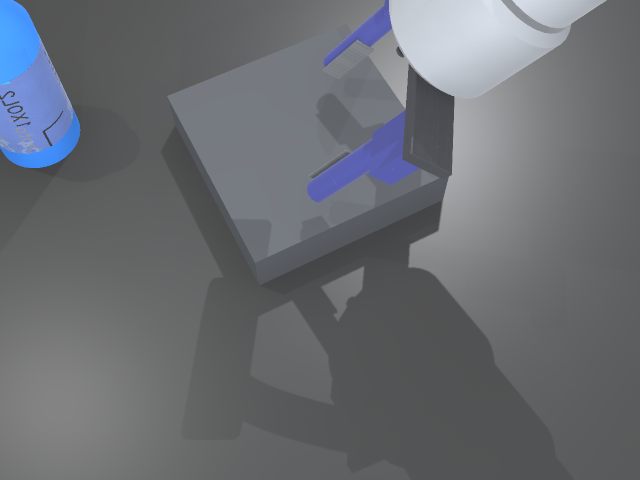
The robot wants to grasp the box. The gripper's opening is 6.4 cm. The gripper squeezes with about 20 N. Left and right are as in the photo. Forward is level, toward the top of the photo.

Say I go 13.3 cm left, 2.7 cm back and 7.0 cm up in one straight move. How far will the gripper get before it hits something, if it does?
All the way
